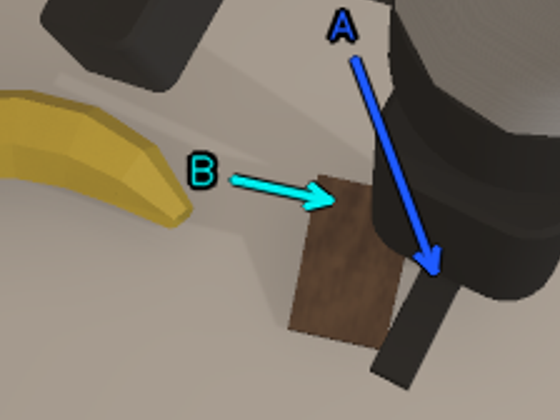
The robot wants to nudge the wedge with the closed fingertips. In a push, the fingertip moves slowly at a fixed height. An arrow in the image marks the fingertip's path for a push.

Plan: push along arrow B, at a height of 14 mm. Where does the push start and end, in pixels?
From [234, 179] to [329, 200]

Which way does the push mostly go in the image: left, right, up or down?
right

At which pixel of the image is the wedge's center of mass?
[355, 249]

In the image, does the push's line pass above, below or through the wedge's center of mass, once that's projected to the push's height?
Above it

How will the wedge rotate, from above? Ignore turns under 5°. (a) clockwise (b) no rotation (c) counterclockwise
a
